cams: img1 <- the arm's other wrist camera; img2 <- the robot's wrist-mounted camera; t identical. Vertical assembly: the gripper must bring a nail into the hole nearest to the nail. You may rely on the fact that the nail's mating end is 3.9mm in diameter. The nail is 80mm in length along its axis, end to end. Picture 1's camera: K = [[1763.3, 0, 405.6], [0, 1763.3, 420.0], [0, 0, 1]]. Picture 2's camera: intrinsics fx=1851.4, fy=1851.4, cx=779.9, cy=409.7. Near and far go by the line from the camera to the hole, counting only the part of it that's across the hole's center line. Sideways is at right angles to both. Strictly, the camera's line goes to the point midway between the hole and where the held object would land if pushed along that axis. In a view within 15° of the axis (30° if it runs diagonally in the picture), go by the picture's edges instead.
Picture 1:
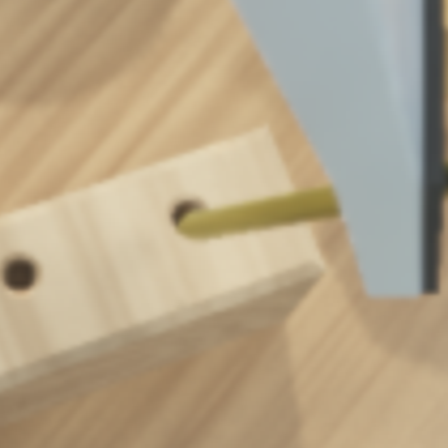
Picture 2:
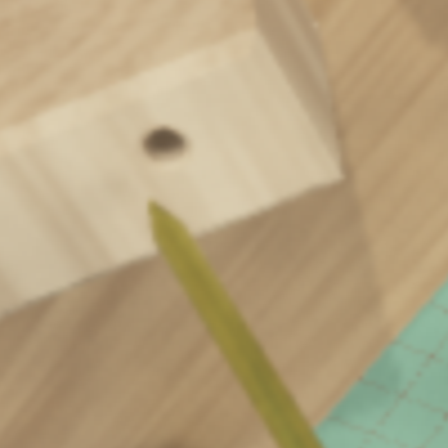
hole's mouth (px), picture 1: (188, 215)
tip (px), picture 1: (176, 230)
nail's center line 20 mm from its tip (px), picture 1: (244, 217)
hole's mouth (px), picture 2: (165, 149)
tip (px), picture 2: (149, 200)
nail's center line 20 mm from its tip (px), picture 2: (220, 315)
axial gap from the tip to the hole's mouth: 4.9 mm
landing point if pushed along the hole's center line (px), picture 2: (148, 176)
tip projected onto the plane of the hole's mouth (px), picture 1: (173, 239)

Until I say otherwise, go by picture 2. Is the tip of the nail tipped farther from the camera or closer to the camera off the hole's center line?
closer

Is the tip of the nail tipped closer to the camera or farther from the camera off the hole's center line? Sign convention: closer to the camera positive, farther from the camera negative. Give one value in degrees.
6

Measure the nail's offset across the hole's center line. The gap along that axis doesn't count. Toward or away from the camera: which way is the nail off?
Away from the camera
